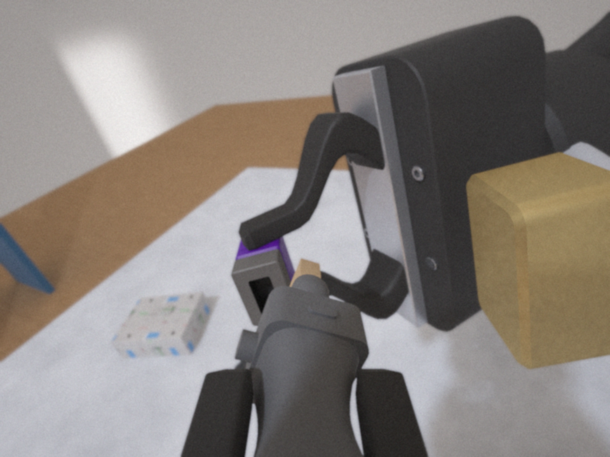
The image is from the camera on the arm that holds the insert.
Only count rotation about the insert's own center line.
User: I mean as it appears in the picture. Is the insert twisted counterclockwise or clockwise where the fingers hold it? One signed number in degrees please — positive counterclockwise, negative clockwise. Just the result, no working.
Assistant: -19
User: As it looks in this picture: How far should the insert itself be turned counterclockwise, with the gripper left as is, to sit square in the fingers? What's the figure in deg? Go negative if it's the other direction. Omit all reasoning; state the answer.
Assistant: 19
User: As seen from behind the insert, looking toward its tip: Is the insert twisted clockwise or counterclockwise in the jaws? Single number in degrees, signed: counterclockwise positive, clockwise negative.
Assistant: -19
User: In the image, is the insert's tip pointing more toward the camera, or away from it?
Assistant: Away
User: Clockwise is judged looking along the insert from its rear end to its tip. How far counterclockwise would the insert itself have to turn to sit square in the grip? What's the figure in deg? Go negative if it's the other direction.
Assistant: 19
